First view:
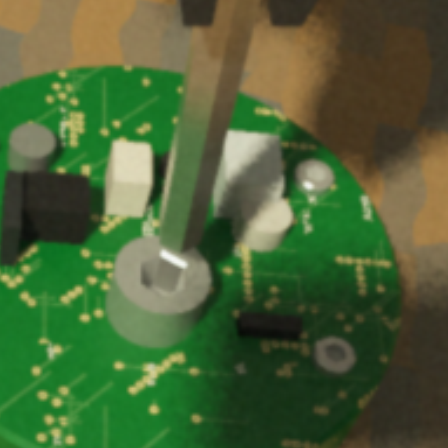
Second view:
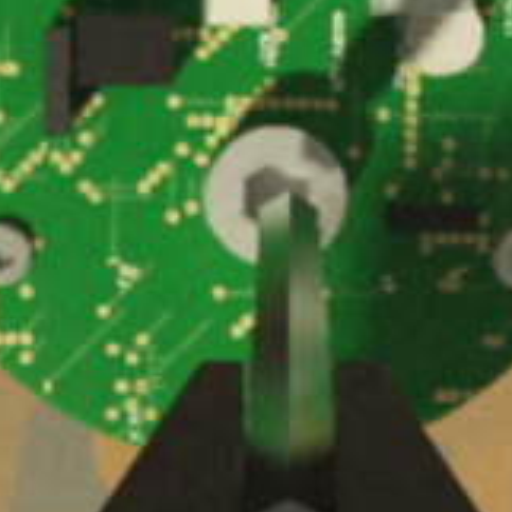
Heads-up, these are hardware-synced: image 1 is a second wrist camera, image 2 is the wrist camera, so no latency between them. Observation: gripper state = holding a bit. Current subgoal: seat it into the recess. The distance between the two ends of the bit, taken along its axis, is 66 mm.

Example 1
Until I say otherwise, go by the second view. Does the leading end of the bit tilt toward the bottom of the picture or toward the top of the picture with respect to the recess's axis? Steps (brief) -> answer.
Leading end at (289, 223)
50 mm back along its center line: (289, 430)
If it were straight, that would be at (379, 276)
The difference has a component of 156.3 px toward the bottom of the picture
At about 15.55 px/mm, that's 156.3 / 15.55 = 10.1 mm
Its rear end leans asin(10.1 / 50) = 12° that way, so its leading end points toward the top of the picture
Answer: up
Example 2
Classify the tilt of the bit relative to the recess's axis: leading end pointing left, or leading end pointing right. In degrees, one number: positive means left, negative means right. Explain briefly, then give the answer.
Leading end at (289, 223)
50 mm back along its center line: (289, 430)
If it were straight, that would be at (379, 276)
The difference has a component of 87.2 px left
At about 15.64 px/mm, that's 87.2 / 15.64 = 5.6 mm
Its rear end leans asin(5.6 / 50) = 6° that way, so its leading end points right
Answer: -6
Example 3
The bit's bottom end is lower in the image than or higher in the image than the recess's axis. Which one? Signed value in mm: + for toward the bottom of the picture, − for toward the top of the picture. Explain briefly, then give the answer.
Leading end at (289, 223), recess at (276, 197)
Gap along the axis ≈ 11.0 mm
Pushed straight in, it lands at (276, 215)
Its miss has a component of 18.2 px toward the bottom of the picture
Scale that way ≈ 10.23 px/mm
Offset = 18.2 / 10.23 = 1.8 mm
Answer: 1.8
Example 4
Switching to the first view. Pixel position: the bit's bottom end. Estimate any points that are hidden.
(179, 234)
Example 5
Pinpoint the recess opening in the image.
(162, 273)
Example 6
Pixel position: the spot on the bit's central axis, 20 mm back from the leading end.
(195, 156)
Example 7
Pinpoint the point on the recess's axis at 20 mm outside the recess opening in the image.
(193, 178)
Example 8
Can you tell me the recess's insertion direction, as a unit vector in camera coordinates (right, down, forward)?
[-0.11, 0.49, 0.86]
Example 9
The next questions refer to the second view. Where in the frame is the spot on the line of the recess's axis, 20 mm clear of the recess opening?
(301, 209)
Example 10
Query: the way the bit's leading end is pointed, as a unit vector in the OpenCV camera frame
[0.00, -0.29, 0.96]
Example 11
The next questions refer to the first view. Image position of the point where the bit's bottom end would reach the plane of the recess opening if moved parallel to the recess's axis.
(163, 284)
